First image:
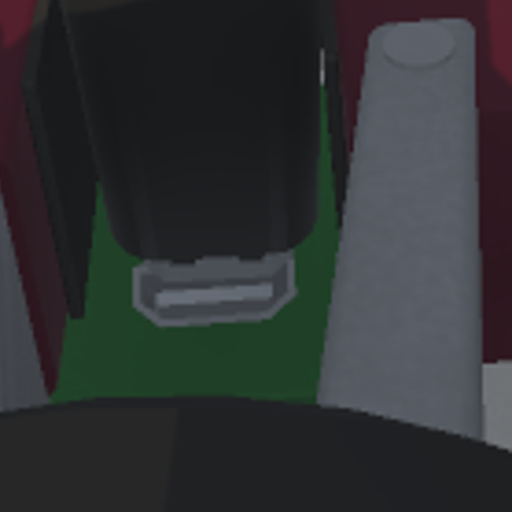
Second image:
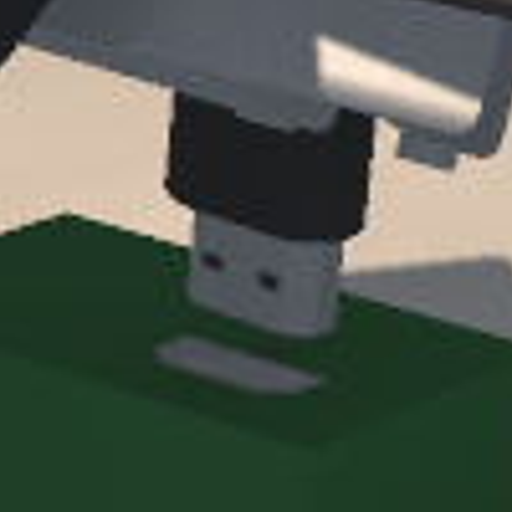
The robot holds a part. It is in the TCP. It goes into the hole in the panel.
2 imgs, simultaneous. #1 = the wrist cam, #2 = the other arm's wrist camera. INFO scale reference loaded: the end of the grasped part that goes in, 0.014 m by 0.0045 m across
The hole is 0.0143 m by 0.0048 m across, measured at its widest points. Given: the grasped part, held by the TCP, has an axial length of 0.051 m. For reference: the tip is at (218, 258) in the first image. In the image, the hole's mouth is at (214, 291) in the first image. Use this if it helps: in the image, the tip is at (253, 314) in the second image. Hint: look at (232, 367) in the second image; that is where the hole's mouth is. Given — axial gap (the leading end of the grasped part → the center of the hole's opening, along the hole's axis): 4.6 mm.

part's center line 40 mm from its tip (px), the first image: (193, 13)
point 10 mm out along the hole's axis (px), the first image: (202, 248)
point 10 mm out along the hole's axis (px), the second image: (236, 254)
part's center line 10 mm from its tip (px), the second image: (264, 201)
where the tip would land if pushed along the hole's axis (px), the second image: (251, 365)
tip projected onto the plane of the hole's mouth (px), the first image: (222, 277)

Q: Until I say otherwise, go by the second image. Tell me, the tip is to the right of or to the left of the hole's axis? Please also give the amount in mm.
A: right, 2 mm

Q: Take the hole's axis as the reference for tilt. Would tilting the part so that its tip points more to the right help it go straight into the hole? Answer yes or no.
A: yes

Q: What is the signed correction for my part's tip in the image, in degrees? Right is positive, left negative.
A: 4°

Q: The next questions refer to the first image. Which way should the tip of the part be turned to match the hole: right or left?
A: Right

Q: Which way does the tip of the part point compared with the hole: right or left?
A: Left
